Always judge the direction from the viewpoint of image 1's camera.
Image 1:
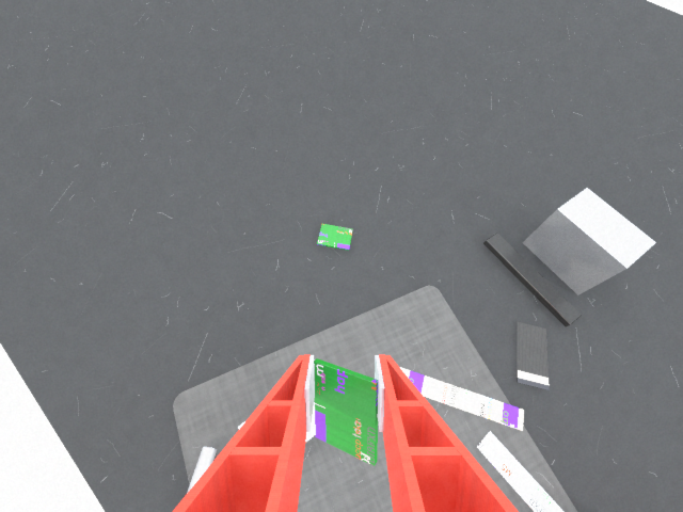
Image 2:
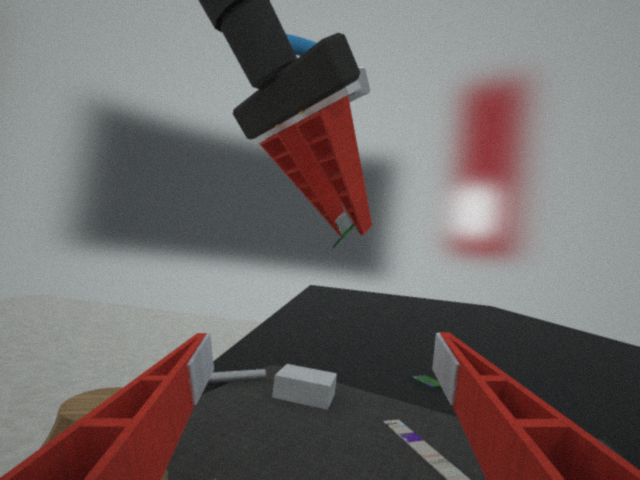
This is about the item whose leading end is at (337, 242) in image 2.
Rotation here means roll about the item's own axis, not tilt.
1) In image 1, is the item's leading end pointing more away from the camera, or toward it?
away
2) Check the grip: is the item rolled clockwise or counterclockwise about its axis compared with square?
clockwise
